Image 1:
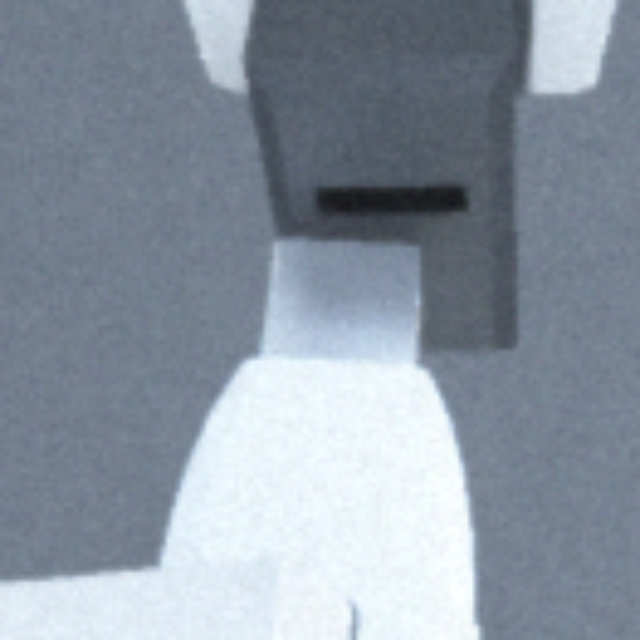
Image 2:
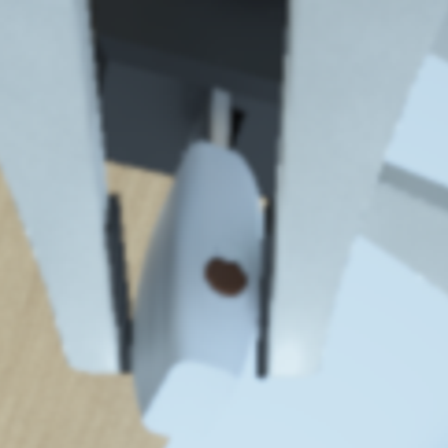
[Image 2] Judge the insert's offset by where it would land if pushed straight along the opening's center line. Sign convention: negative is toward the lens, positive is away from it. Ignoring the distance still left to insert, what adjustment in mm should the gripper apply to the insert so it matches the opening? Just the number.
5

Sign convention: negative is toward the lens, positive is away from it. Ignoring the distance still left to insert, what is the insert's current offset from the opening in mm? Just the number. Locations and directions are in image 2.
-5

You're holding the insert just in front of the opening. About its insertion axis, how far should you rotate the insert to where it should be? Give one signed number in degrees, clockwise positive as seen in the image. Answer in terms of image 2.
-6°

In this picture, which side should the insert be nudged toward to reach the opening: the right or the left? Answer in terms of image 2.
It should be nudged toward the right.

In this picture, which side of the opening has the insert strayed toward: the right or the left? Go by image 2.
It has strayed toward the left.

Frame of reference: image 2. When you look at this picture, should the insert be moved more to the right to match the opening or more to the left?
right

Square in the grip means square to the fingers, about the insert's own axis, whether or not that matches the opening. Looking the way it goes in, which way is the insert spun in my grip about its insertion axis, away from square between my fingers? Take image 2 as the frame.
Clockwise

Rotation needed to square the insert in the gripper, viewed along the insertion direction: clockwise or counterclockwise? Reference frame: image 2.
Counterclockwise

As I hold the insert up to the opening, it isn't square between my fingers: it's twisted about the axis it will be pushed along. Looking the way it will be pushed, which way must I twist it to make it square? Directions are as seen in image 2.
Counterclockwise

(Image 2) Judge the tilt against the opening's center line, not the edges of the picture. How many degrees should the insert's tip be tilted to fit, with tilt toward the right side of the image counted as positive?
-3°

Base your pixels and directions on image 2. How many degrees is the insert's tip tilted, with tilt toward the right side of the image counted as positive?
3°

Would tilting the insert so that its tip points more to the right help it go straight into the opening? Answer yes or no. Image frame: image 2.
no

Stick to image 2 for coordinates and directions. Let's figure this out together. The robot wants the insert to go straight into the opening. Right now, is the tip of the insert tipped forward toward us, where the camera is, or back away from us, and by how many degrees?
Back away from us, 2 degrees.
